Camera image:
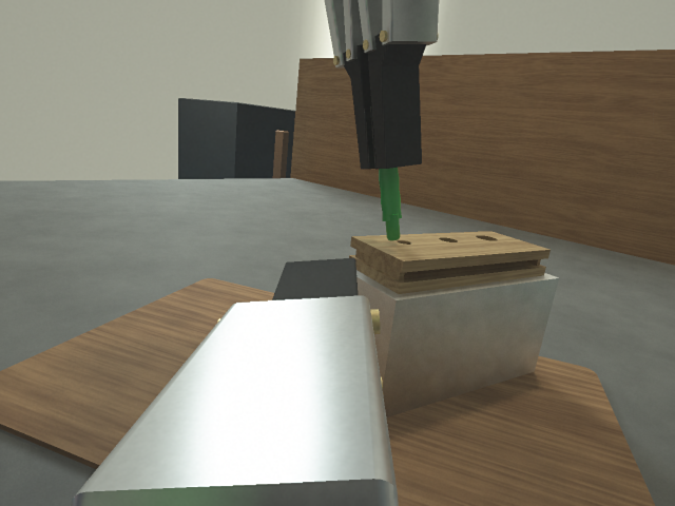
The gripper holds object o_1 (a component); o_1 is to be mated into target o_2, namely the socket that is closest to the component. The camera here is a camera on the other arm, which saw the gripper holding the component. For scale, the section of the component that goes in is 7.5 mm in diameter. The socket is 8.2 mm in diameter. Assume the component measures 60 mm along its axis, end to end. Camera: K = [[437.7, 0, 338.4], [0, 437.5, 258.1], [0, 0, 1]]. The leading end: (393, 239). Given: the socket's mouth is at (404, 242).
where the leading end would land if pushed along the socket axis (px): (393, 243)
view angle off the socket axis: 77°
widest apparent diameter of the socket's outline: 14 px
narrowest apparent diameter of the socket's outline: 3 px
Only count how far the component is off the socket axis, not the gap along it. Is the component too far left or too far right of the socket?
left
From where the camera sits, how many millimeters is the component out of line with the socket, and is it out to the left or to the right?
6.2 mm, to the left
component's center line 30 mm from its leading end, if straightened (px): (401, 185)
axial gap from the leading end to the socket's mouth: 2.3 mm
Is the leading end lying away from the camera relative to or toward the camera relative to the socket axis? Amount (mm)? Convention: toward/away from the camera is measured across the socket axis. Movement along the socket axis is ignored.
Can't tell exactly from this view: probably between 10.0 mm toward and 2.0 mm away. A closer look or another angle would help.
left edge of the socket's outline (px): (397, 241)
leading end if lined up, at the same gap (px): (405, 238)
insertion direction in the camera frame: [-0.11, 0.95, 0.28]
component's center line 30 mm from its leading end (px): (389, 185)
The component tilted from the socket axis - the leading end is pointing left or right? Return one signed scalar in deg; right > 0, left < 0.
+12
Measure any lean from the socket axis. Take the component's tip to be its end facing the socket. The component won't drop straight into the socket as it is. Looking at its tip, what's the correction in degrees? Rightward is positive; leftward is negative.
-12°
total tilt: 12°
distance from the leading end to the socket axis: 9.4 mm
